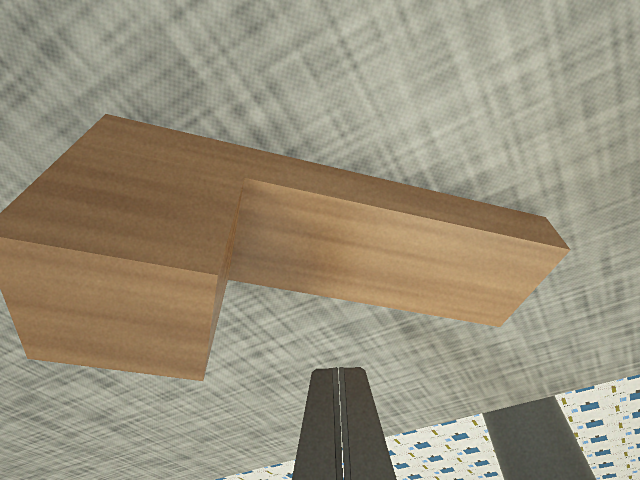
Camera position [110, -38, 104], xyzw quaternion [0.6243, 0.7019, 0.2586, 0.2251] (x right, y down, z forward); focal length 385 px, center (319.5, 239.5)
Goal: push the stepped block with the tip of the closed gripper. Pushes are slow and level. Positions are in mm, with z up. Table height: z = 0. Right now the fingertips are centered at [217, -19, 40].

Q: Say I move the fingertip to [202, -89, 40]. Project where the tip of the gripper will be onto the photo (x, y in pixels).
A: [89, 330]

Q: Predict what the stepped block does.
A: It slides along with almost no turn.
